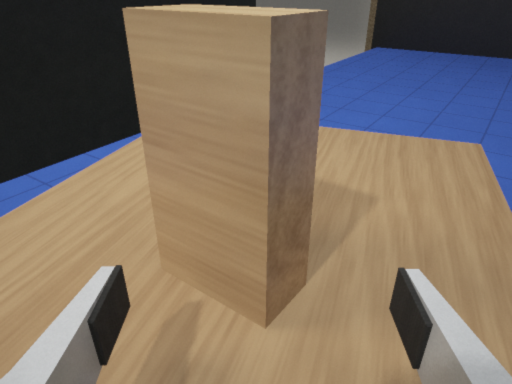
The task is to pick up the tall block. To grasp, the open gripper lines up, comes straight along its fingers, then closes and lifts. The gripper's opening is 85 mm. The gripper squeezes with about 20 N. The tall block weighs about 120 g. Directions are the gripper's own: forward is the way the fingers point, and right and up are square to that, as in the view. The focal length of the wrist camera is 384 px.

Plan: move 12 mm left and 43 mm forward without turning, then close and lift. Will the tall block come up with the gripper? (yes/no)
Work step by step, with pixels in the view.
Open fingertips: (130, 214) and (333, 215)
Their height above the table: 33 mm
Way in: clear.
The fingers overlap it by 31 mm from their tips.
Width at the pads: 59 mm
Once gripped, the pads press on it about 10° from head-on.
Weight: about 120 g
Center of mass: (227, 166)
The pads can hold that.
Answer: yes

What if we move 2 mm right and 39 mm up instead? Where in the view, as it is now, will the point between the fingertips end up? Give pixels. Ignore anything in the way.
(267, 177)

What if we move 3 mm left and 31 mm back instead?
(245, 373)
